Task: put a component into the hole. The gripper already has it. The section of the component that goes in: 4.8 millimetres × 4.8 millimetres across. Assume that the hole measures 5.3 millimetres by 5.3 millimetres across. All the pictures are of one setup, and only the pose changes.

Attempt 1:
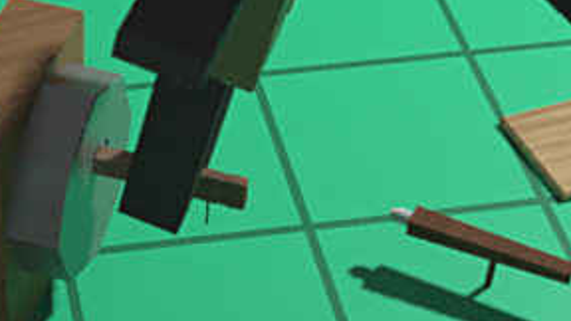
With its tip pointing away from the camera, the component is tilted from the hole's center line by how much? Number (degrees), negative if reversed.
0
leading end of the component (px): (97, 159)
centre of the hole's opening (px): (97, 158)

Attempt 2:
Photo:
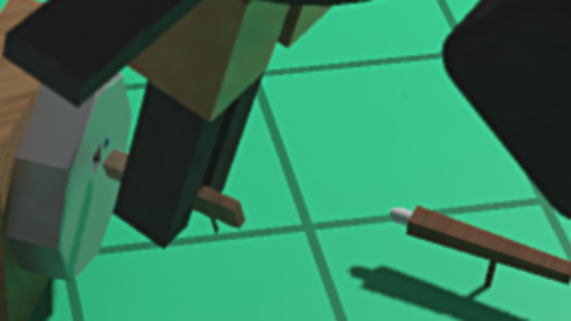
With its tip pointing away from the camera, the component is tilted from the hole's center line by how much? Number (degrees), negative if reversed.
+17
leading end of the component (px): (110, 162)
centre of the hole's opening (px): (97, 158)

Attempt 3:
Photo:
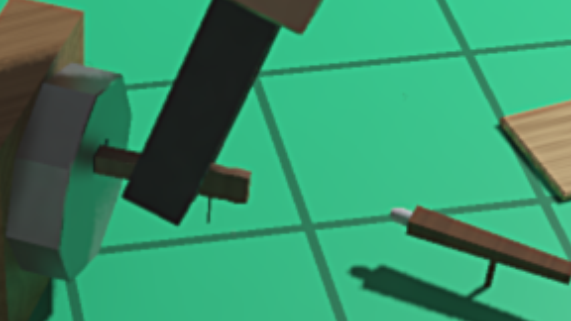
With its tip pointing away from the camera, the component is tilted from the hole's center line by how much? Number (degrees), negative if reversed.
-1
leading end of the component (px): (98, 159)
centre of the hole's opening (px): (97, 158)

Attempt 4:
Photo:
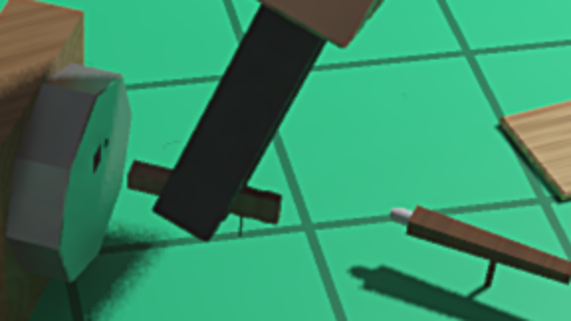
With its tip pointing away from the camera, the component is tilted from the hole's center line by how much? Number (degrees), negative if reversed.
0
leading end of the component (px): (130, 174)
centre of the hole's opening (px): (97, 158)

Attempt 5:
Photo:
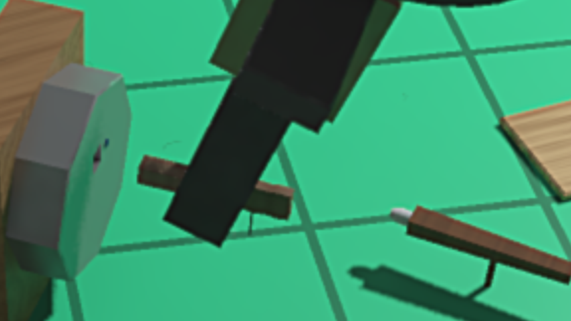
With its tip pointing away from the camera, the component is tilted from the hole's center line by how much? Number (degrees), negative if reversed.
0
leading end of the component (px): (140, 169)
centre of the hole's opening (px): (97, 158)

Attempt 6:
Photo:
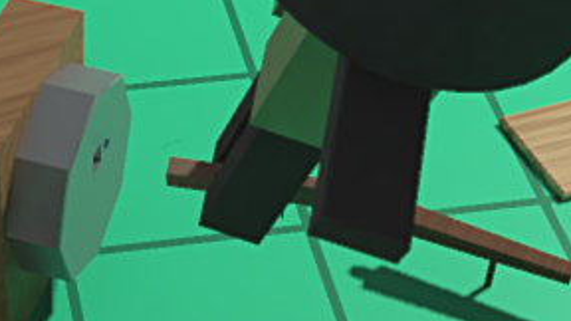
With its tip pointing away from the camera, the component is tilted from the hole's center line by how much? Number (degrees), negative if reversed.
-6
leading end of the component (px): (168, 170)
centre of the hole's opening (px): (97, 158)

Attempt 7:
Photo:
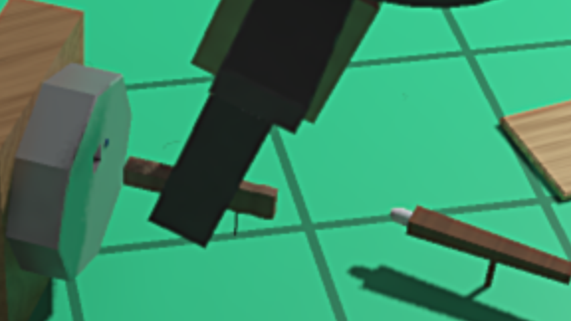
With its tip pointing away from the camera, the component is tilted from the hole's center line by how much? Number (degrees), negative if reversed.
+1
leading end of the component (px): (126, 170)
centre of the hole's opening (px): (97, 158)
